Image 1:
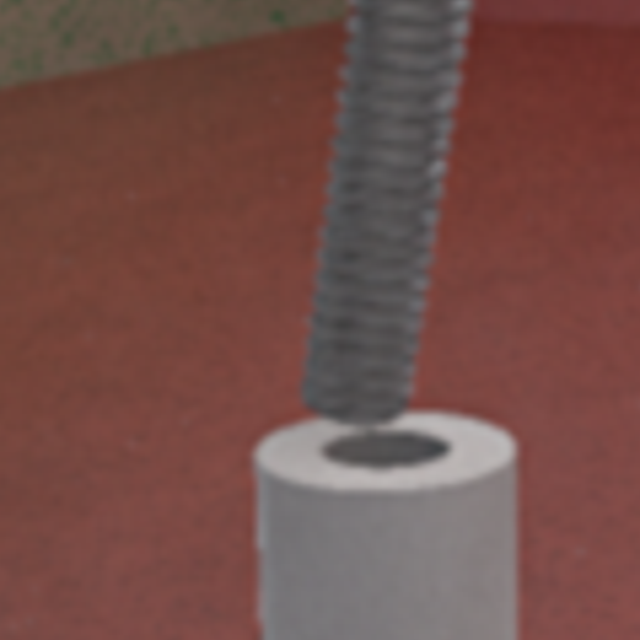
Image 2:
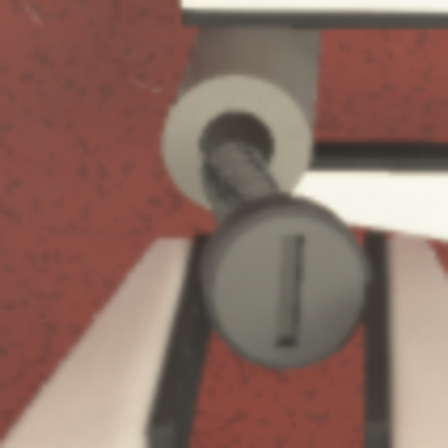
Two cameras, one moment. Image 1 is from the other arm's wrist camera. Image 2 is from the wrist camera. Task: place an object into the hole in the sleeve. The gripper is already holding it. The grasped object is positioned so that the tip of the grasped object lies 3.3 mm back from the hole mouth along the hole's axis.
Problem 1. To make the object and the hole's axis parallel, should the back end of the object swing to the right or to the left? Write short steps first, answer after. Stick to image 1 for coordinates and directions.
Tip at [354, 403]
20 mm back along its center line: [392, 136]
If it were straight, that would be at [346, 120]
The difference has a component of 45.1 px to the right
At about 14.9 px/mm, that's 45.1 / 14.9 = 3.0 mm
Its back end leans asin(3.0 / 20) = 9° that way, so its tip points to the left
Answer: Left

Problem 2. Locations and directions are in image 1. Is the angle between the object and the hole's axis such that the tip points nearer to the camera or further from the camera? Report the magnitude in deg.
Further, 10 deg

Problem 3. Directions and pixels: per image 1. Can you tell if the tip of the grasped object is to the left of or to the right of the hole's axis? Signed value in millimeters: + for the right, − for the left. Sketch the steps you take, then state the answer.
Tip at [354, 403], hole at [386, 449]
Gap along the axis ≈ 3.3 mm
Pushed straight in, it lands at [355, 448]
Its miss has a component of 30.8 px to the left
Scale that way ≈ 14.22 px/mm
Offset = 30.8 / 14.22 = 2.2 mm
Answer: -2.2

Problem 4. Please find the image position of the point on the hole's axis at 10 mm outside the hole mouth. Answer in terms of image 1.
[382, 311]

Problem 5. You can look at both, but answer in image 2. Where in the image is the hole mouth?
[236, 146]

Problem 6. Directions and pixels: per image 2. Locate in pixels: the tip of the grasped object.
[232, 172]

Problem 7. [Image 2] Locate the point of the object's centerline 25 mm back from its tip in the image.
[253, 216]

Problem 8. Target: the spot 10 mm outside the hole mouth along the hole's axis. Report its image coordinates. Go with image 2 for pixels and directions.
[230, 174]

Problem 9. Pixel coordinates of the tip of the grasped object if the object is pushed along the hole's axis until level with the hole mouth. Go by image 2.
[234, 162]
